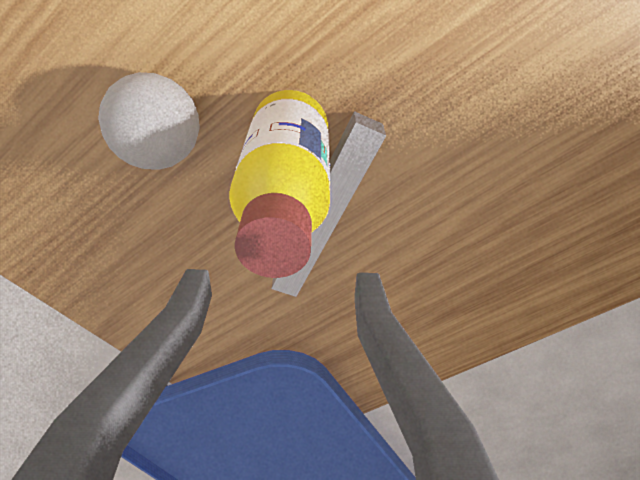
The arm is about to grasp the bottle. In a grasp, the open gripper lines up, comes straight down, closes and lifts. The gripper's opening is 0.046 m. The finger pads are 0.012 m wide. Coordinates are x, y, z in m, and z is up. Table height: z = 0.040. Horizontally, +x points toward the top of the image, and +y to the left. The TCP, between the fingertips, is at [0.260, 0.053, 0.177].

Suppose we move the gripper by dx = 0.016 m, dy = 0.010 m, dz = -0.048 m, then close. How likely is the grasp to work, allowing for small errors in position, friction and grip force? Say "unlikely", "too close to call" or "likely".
unlikely
